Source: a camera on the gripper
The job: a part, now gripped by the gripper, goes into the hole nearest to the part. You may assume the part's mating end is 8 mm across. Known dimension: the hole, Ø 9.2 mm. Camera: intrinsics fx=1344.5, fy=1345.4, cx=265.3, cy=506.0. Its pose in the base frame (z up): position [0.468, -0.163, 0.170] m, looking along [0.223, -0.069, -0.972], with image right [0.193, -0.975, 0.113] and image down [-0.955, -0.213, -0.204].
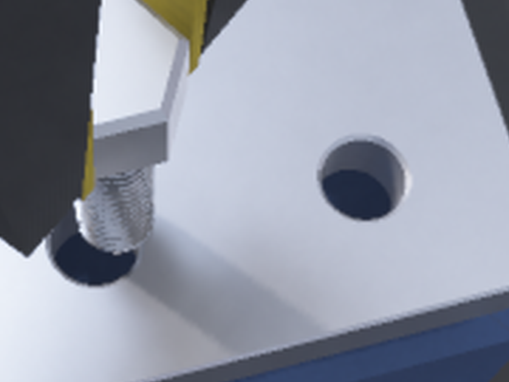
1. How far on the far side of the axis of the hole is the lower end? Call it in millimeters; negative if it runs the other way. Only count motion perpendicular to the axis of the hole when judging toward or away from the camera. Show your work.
Lower end at (116, 218), hole at (94, 241)
Gap along the axis ≈ 2.4 mm
Pushed straight in, it lands at (116, 227)
Its miss has a component of 14.4 px further from the camera
Scale that way ≈ 9.08 px/mm
Offset = 14.4 / 9.08 = 1.6 mm
=> 1.6

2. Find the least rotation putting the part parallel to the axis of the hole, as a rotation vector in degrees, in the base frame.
[2, 0, 0]

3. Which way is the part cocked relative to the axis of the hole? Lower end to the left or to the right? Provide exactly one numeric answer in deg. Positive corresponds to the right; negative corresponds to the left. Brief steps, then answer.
Lower end at (116, 218)
30 mm back along its center line: (103, 61)
If it were straight, that would be at (118, 63)
The difference has a component of 14.7 px to the left
At about 12.57 px/mm, that's 14.7 / 12.57 = 1.2 mm
Its top leans asin(1.2 / 30) = 2° that way, so its lower end points to the right
=> 2

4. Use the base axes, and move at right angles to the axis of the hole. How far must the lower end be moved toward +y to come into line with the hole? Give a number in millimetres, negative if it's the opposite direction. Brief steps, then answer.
Move to the right ≈ -2.2 mm, along [0.22, -0.97, 0.00]
Move further from the camera ≈ -1.6 mm, along [0.97, 0.22, 0.00]
y: -2.2 × -0.97 + -1.6 × 0.22 = 1.8 mm
=> 1.8

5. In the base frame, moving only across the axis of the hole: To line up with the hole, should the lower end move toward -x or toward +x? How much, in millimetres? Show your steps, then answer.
Move to the right ≈ -2.2 mm, along [0.22, -0.97, 0.00]
Move further from the camera ≈ -1.6 mm, along [0.97, 0.22, 0.00]
x: -2.2 × 0.22 + -1.6 × 0.97 = -2.0 mm
=> -x, 2.0 mm

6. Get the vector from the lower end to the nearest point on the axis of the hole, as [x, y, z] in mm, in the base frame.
[-2.0, 1.8, 0.0]

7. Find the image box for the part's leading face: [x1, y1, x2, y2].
[78, 183, 153, 253]

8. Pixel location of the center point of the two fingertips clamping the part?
(103, 105)

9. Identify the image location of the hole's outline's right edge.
(139, 242)

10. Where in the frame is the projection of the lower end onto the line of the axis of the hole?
(94, 232)

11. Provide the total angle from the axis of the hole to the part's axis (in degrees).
2°
